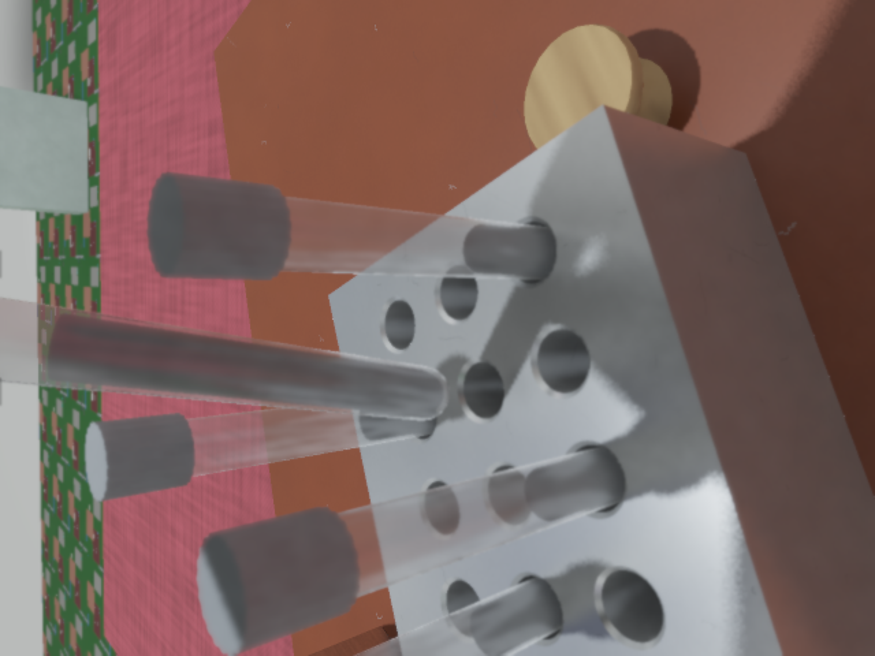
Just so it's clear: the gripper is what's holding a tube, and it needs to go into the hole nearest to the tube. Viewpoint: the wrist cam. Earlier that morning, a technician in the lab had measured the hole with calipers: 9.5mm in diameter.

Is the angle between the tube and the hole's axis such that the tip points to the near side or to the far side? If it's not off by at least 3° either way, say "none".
none

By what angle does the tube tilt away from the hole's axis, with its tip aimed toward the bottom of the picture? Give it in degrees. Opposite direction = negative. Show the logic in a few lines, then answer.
Tip at [441, 395]
50 mm back along its center line: [95, 351]
If it were straight, that would be at [89, 441]
The difference has a component of 87.7 px toward the top of the picture
At about 9.46 px/mm, that's 87.7 / 9.46 = 9.3 mm
Its rear end leans asin(9.3 / 50) = 11° that way, so its tip points toward the bottom of the picture
Answer: 11
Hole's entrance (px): [480, 390]
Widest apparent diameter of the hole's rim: 58 px
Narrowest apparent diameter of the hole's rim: 41 px
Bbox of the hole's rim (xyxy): [460, 362, 501, 419]
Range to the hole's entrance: 10.9 cm
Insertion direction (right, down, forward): [0.75, -0.03, 0.66]
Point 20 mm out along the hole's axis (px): [382, 403]
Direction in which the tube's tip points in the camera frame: [0.74, 0.16, 0.66]
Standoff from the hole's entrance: 8.5 mm
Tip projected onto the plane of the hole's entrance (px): [480, 390]
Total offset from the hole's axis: 0.1 mm
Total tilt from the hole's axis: 11°
